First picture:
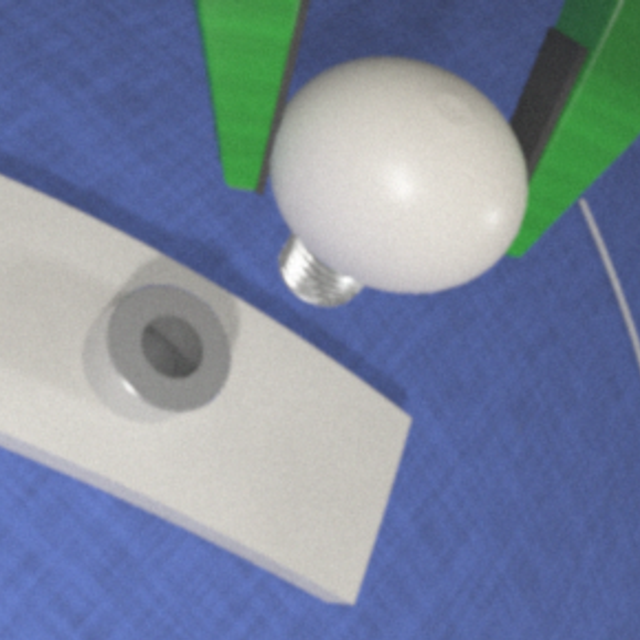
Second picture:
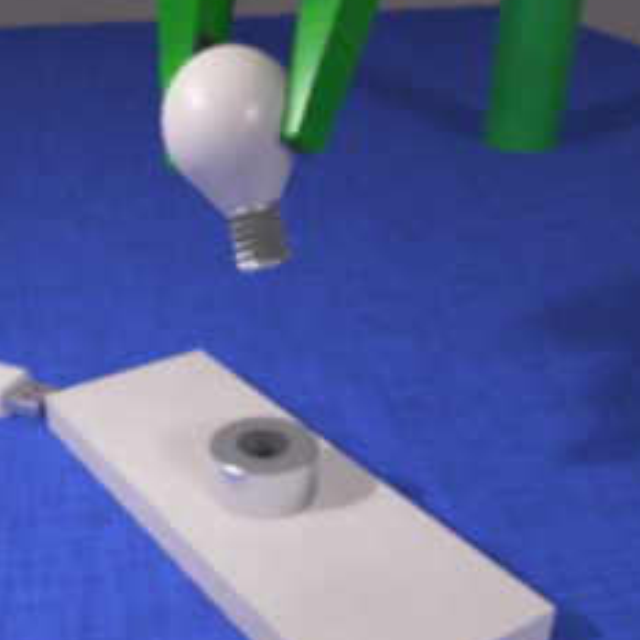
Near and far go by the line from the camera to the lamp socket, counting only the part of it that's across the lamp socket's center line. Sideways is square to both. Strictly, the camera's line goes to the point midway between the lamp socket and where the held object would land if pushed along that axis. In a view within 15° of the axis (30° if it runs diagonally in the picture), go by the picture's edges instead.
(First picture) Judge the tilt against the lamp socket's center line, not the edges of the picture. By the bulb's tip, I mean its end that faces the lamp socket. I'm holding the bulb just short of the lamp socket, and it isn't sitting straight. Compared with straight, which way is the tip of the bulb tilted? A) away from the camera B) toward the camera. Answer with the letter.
A

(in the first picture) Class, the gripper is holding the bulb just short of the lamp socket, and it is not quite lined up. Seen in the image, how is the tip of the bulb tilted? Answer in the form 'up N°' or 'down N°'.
down 13°

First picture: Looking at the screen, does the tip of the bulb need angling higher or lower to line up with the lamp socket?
Higher
